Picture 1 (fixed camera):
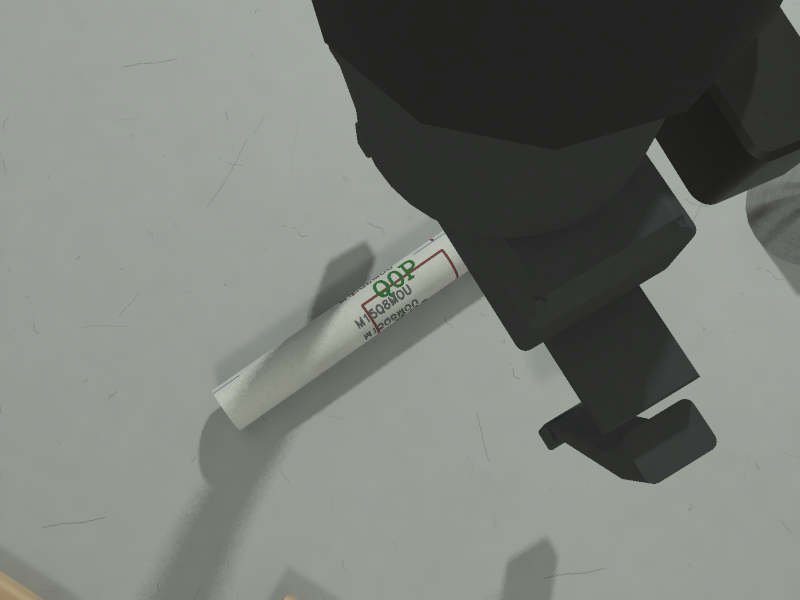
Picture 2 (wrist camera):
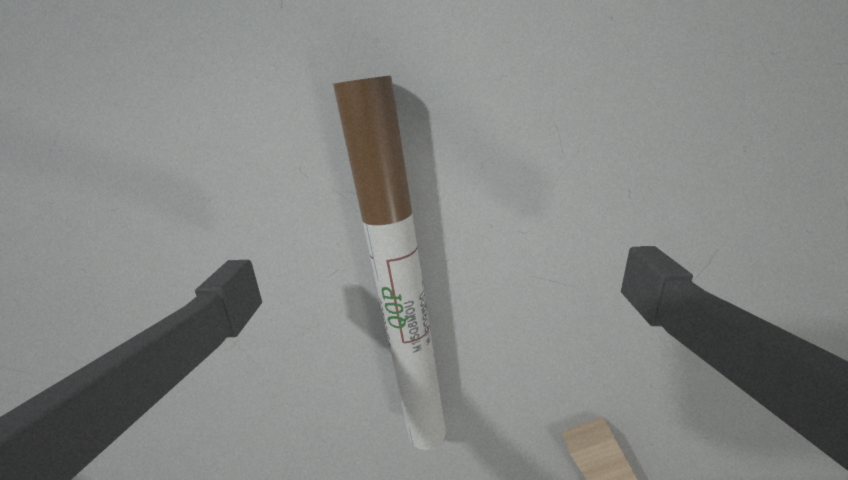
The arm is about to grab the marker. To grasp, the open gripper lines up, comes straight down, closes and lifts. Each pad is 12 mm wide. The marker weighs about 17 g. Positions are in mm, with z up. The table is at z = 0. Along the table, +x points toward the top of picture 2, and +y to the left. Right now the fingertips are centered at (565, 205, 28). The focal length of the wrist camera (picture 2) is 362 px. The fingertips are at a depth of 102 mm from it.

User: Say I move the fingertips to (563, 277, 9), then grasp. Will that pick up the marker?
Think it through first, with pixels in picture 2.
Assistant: Open fingertips: (69, 257) and (372, 246)
Their height above the table: 9 mm
Way in: a finger hits the marker at (386, 234).
Answer: No.

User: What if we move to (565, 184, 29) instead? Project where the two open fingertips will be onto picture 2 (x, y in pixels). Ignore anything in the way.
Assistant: (330, 285) and (705, 274)

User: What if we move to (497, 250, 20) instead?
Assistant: (184, 423) and (452, 418)

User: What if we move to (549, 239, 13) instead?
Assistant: (187, 298) and (488, 289)

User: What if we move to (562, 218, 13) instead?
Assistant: (238, 265) and (557, 255)

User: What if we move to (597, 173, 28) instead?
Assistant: (359, 170) and (787, 152)
